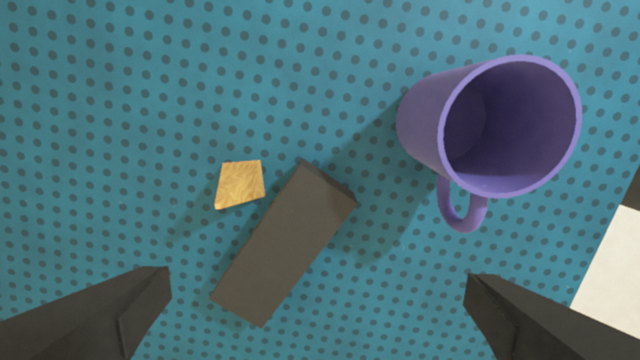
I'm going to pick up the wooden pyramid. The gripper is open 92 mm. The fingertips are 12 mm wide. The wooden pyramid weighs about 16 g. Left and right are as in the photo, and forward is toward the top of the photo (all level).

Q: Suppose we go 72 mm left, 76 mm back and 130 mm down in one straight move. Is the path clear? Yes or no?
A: Yes
